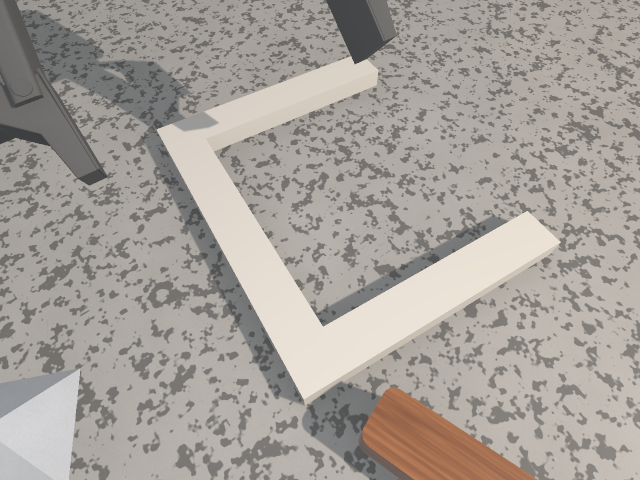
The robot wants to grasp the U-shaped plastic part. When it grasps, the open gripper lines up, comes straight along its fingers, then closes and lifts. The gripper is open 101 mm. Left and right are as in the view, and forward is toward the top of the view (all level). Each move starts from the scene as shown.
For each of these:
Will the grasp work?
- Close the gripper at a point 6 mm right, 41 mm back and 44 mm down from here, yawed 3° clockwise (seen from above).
No
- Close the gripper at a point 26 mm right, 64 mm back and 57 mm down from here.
No
